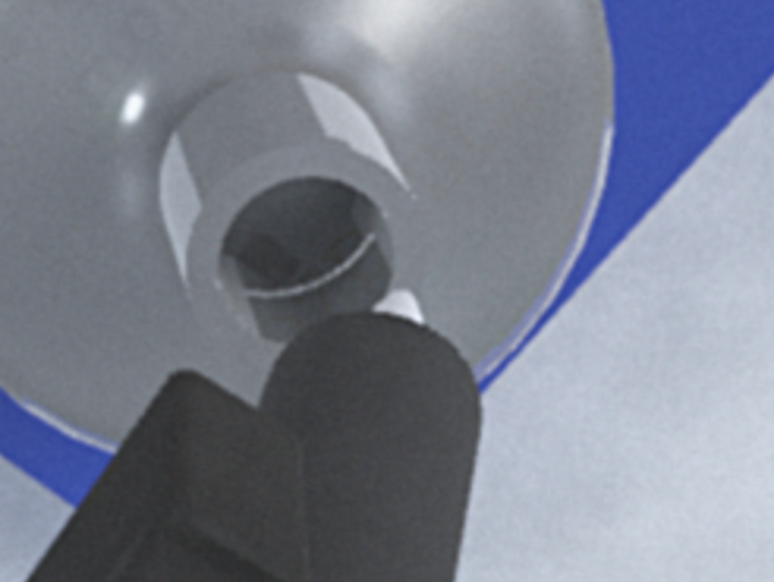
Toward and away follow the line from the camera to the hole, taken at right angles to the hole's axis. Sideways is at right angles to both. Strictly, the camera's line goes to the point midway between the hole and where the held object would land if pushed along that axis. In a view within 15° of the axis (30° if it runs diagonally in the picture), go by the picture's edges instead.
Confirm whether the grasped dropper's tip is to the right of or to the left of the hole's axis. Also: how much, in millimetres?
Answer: right, 4.8 mm

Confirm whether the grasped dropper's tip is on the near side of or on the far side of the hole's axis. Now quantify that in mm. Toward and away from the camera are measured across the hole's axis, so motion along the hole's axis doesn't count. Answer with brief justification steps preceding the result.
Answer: Tip at (400, 303), hole at (307, 262)
Gap along the axis ≈ 18.9 mm
Pushed straight in, it lands at (354, 210)
Its miss has a component of 26.4 px to the near side
Scale that way ≈ 12.8 px/mm
Offset = 26.4 / 12.8 = 2.1 mm
So: near side, 2.1 mm

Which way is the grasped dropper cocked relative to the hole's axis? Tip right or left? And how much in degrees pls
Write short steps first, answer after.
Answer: Tip at (400, 303)
30 mm back along its center line: (349, 499)
If it were straight, that would be at (493, 490)
The difference has a component of 133.8 px left
At about 17.41 px/mm, that's 133.8 / 17.41 = 7.7 mm
Its rear end leans asin(7.7 / 30) = 15° that way, so its tip points right
So: right, 15°
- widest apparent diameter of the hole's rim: 179 px
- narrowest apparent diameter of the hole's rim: 166 px
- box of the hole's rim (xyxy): [218, 176, 394, 346]
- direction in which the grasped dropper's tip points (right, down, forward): [0.15, -0.51, 0.85]
